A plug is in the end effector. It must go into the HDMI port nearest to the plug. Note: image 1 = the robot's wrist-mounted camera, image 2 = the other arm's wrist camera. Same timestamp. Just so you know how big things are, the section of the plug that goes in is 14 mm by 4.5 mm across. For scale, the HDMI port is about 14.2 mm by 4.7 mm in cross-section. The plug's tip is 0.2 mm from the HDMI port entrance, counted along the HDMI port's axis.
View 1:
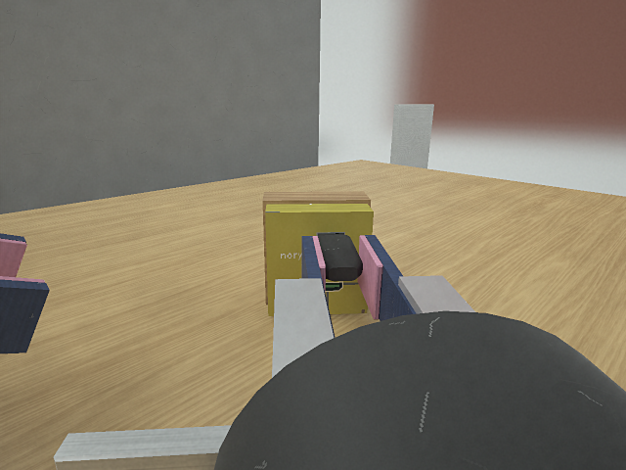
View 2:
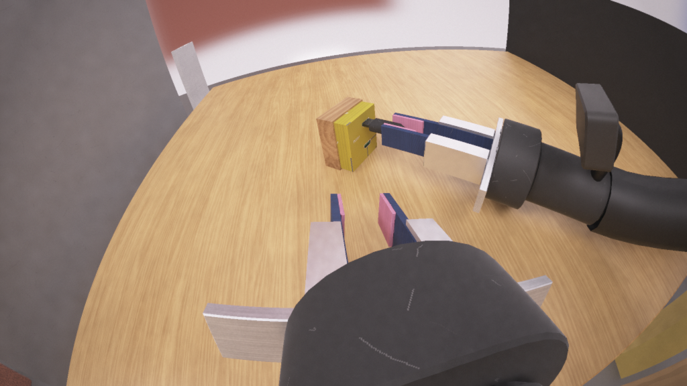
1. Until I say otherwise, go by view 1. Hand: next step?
It's lined up and straight, so slide it straight in.
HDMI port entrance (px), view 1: [330, 237]
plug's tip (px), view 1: [330, 237]
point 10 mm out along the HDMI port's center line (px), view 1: [333, 244]
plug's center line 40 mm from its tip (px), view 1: [341, 269]
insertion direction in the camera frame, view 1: [-0.08, -0.33, 0.94]
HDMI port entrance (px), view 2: [365, 122]
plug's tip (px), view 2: [365, 122]
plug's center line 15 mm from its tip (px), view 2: [377, 125]
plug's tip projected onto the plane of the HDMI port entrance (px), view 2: [365, 122]
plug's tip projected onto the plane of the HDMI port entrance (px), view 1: [330, 237]
